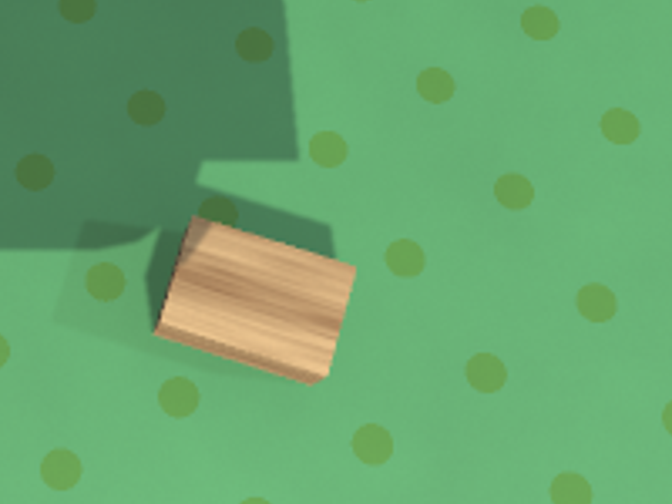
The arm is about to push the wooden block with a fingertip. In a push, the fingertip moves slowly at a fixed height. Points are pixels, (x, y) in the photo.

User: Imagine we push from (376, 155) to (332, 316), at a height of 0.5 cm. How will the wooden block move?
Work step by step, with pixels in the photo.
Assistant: In the photo, it goes mostly down.
The center of mass is at (252, 301).
The push's line passes right of the center of mass.
Pushing down, right of the center of mass, turns it clockwise.
Answer: It slides, and turns clockwise by about 45° (seen from above).
